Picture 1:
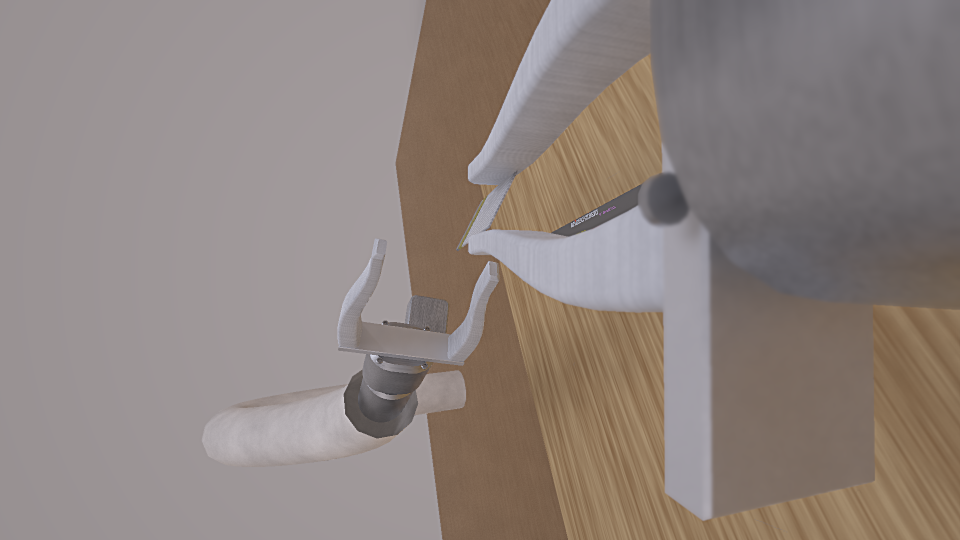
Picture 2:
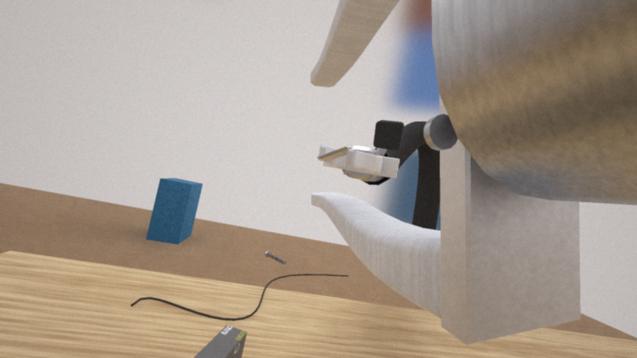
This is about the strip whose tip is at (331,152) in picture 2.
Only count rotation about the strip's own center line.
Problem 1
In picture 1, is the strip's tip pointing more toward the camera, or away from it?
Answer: Away
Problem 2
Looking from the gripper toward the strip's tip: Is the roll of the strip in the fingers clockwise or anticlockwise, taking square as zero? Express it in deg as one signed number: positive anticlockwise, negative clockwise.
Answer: -29
